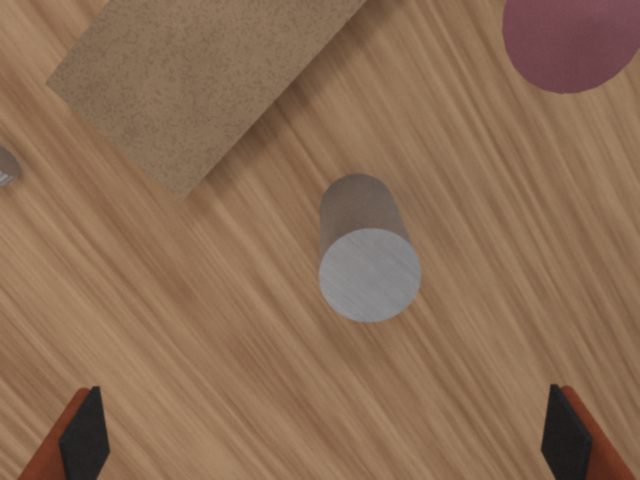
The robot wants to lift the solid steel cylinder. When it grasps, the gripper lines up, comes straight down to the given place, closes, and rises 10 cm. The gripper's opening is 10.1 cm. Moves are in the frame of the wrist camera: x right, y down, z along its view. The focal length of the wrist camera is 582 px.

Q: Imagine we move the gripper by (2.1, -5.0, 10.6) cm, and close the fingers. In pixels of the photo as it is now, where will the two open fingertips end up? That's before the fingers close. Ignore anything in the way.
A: (250, 218) and (495, 217)

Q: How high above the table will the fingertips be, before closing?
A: 4.7 cm

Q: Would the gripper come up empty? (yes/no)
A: no
